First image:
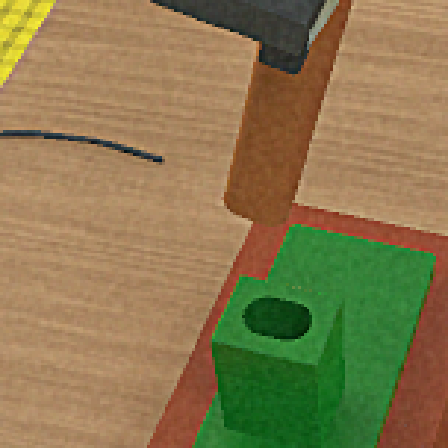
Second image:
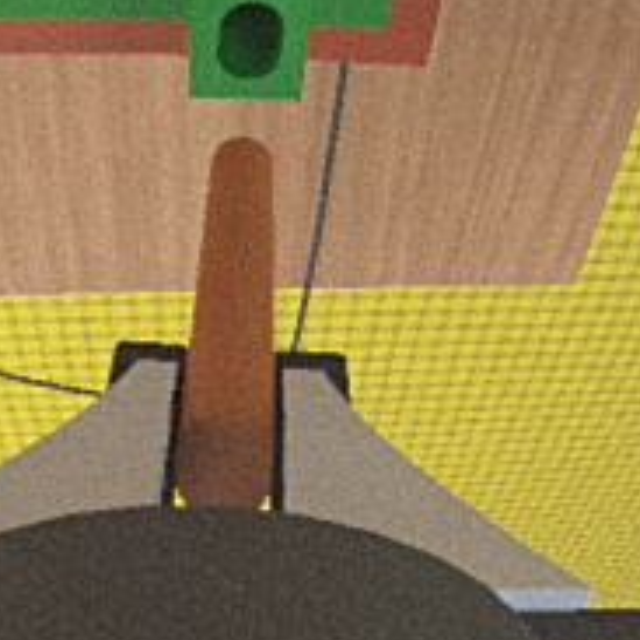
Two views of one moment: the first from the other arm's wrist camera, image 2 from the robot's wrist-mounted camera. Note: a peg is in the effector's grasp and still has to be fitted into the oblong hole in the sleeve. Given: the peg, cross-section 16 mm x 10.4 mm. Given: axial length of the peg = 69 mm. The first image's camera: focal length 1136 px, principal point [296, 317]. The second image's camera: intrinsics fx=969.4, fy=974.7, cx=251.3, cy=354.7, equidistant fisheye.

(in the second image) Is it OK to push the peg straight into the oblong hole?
No. Swing the peg's tail end 3° right and 14° farther from the camera, pivoting on its tip. Shift the peg 4.0 mm right and 3.6 mm closer to the camera. Then guide it straight in.
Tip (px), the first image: [256, 205]
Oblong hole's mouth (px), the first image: [277, 318]
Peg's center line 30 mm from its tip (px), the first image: [282, 108]
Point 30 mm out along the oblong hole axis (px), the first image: [270, 239]
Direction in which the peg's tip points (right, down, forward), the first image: [-0.21, 0.62, 0.76]
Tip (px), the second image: [241, 180]
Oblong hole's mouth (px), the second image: [250, 41]
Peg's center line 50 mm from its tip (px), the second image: [230, 364]
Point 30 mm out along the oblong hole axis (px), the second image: [261, 135]
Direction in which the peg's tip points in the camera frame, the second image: [0.02, -0.60, 0.80]
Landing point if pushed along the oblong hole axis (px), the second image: [231, 58]
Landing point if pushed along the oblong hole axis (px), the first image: [266, 304]
